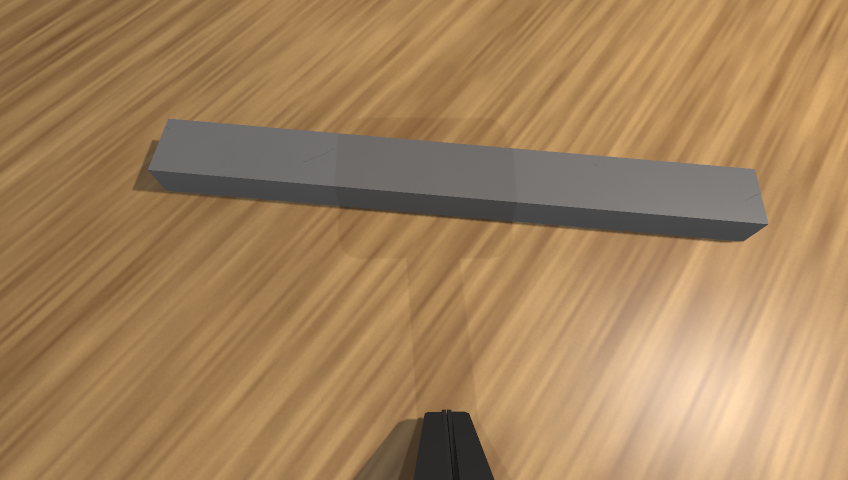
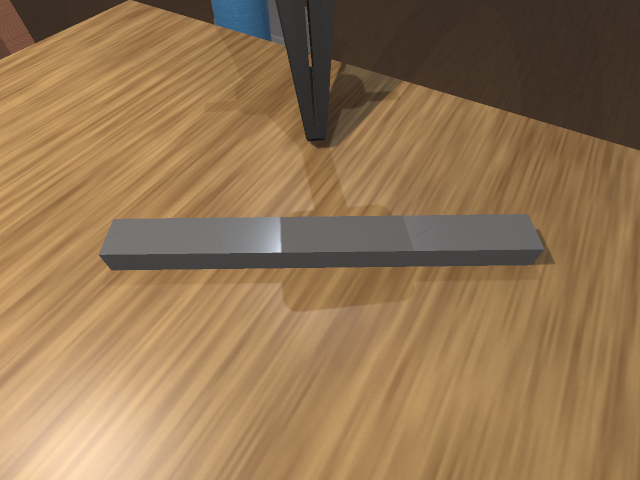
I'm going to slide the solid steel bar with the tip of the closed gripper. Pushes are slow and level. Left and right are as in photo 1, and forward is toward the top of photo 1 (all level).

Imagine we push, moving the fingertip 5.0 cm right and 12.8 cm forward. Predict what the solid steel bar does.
It slides, and turns counterclockwise by about 30° (seen from above).
